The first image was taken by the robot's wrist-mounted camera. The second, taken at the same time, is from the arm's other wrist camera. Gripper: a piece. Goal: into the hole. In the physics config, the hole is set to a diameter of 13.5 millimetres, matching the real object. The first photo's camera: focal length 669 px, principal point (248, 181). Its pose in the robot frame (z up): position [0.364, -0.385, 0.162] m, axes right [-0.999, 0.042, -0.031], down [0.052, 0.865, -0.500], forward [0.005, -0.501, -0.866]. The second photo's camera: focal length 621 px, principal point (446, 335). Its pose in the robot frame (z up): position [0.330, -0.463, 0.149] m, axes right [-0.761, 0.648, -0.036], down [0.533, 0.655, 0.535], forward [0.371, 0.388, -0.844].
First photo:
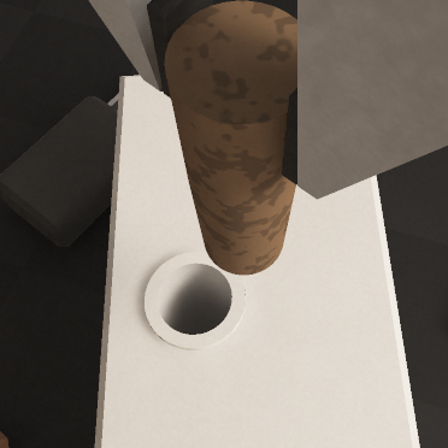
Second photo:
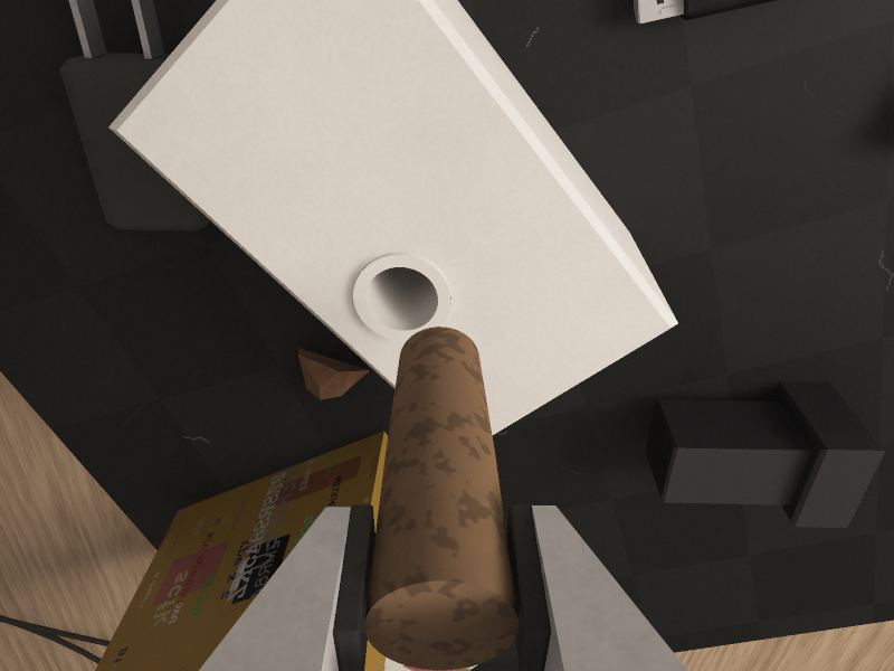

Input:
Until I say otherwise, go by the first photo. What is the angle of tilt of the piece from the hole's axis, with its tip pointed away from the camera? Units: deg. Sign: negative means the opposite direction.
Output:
3

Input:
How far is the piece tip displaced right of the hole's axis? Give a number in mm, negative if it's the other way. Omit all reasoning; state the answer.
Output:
10

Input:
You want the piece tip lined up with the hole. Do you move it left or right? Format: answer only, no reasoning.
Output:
left

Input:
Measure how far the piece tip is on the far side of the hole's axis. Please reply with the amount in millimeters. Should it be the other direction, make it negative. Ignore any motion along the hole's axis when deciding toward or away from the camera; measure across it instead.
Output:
-3

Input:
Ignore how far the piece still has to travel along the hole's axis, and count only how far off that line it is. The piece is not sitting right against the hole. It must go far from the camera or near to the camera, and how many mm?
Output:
Far from the camera, by 3 mm.

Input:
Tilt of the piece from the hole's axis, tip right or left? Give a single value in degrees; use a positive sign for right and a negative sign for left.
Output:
-1

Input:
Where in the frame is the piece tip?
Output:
(243, 237)

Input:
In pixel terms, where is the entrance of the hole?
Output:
(194, 298)

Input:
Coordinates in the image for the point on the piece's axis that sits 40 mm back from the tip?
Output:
(241, 67)

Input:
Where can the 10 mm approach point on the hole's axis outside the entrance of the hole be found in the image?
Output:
(188, 277)

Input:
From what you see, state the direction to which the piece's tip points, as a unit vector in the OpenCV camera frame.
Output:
[0.00, 0.46, 0.89]

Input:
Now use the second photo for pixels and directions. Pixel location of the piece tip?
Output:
(439, 360)

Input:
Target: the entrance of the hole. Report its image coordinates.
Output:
(402, 299)

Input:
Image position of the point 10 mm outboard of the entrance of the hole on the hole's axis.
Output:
(396, 327)

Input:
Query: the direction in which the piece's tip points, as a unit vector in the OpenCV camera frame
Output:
[-0.01, -0.55, 0.84]

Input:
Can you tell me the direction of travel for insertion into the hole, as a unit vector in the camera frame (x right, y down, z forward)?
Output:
[0.04, -0.54, 0.84]

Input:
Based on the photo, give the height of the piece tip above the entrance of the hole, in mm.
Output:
27 mm

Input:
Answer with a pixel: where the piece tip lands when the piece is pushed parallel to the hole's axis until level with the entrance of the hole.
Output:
(446, 274)

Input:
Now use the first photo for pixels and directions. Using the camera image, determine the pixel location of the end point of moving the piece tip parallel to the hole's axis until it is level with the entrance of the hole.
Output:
(249, 302)
